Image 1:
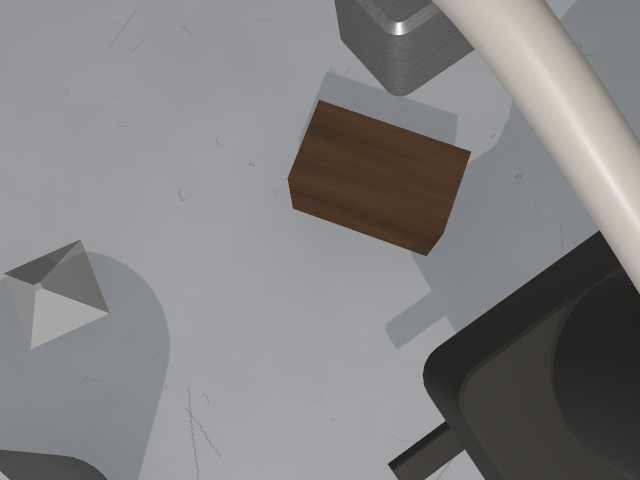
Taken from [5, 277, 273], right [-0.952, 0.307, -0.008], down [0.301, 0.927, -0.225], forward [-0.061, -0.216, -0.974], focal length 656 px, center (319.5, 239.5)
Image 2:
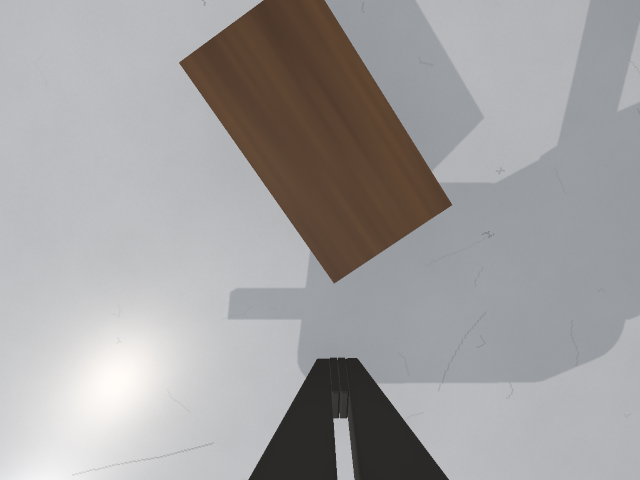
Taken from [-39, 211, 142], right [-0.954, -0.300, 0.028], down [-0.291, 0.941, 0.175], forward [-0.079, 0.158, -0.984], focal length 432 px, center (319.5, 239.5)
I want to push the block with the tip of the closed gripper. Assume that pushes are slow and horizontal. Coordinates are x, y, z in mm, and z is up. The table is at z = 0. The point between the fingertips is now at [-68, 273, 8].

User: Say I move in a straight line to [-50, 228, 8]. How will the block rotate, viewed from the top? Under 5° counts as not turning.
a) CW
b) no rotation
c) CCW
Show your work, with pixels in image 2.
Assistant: The push goes from [336, 369] to [325, 224].
In image 2, it goes mostly up.
The center of mass is at [318, 141].
The push's line passes through the center of mass.
Pushing up, through the center of mass, slides it with almost no turn.
Answer: b

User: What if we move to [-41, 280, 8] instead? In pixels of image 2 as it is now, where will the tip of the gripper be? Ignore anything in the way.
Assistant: [253, 366]
